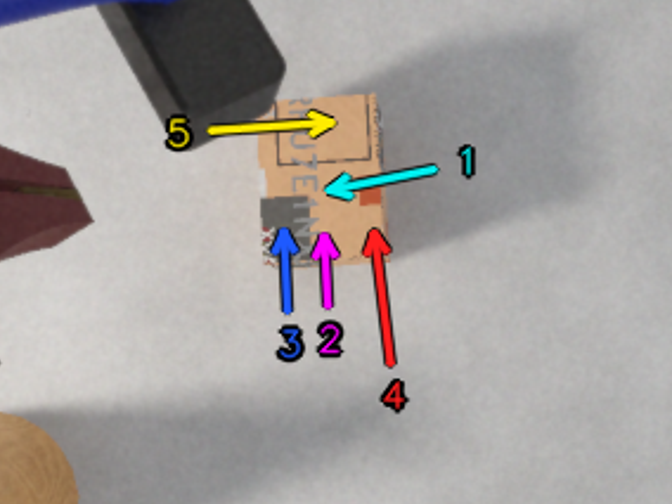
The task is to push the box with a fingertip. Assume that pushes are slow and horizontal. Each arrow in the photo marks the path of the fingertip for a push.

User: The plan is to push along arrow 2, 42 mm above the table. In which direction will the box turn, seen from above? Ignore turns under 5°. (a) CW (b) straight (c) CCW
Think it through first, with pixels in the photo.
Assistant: The push goes from (327, 305) to (324, 236).
In the photo, it goes mostly up.
The center of mass is at (325, 184). Projected to the push's height, it's at (321, 179).
The push's line passes through the center of mass.
Pushing up, through the center of mass, slides it with almost no turn.
Answer: b
